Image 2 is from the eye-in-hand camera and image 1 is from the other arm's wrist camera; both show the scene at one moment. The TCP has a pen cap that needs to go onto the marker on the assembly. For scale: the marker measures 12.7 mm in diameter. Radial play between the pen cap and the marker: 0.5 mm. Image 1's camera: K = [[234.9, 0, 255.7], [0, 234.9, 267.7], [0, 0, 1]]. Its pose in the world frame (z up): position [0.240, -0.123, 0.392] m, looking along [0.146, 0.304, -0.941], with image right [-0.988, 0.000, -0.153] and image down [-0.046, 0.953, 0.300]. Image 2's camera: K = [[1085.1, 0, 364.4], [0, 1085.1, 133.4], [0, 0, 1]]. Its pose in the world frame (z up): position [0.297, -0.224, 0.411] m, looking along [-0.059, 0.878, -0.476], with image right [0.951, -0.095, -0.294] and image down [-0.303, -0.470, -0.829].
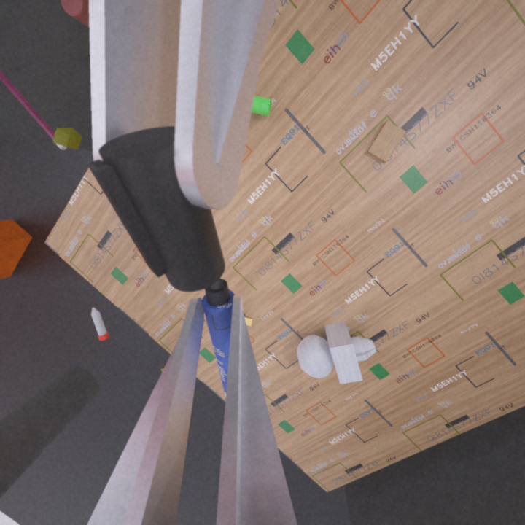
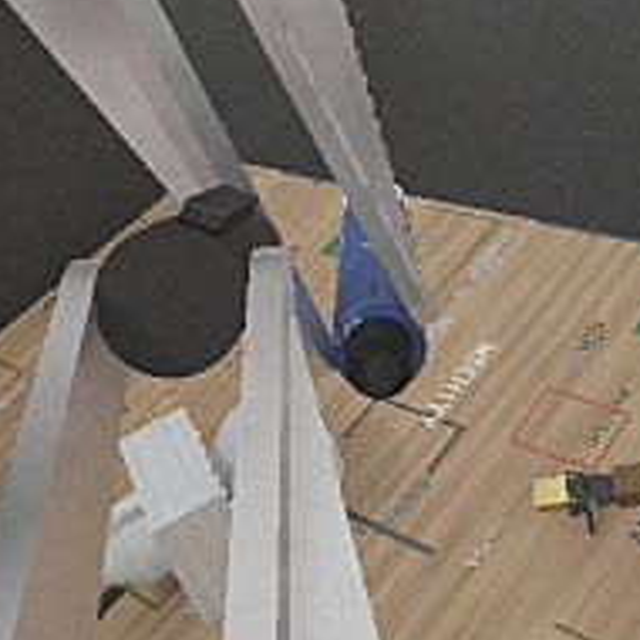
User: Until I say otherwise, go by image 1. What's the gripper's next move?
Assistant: Swing the pen cap's rear end 5° to the right and 9° further from the camera, pivoting on its leading end. Move the pen cap 5.4 mm to the right and 37.6 mm further from the camera. Then slide it straight on.
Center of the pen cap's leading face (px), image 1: (197, 270)
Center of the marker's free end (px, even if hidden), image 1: (214, 276)
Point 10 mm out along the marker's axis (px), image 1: (211, 259)
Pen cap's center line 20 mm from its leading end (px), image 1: (172, 207)
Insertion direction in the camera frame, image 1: [0.05, 0.81, 0.58]
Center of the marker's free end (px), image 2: (380, 382)
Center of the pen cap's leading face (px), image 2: (223, 258)
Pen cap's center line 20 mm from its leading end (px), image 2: (195, 281)
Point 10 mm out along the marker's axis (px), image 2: (381, 408)
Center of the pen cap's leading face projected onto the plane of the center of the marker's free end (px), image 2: (248, 201)
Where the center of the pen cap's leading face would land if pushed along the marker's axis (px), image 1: (214, 340)
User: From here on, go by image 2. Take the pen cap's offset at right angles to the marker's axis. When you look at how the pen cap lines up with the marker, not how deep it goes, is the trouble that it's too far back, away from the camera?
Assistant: No
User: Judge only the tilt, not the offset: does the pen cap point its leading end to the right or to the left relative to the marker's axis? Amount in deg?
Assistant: 3° right
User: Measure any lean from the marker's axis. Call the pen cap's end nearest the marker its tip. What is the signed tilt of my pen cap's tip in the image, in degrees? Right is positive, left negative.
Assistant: 3°
